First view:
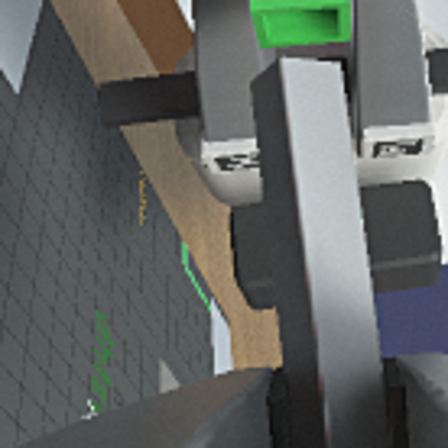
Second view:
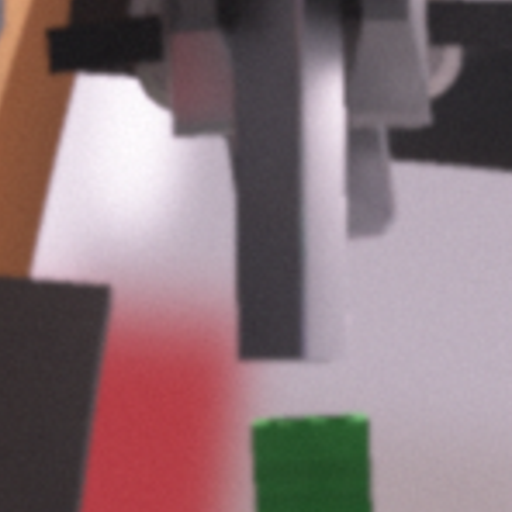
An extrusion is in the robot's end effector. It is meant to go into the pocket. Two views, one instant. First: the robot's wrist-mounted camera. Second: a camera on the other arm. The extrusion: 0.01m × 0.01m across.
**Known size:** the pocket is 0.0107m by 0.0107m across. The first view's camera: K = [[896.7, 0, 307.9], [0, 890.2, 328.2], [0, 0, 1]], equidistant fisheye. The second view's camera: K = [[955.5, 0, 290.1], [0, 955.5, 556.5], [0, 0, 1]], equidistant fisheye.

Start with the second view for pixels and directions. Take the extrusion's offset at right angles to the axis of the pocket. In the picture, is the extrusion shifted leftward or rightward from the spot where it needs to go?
It's shifted leftward.
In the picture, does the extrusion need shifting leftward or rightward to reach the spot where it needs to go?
It needs shifting rightward.
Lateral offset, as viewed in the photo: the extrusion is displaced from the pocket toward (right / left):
Left
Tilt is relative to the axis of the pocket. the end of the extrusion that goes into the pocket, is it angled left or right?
left
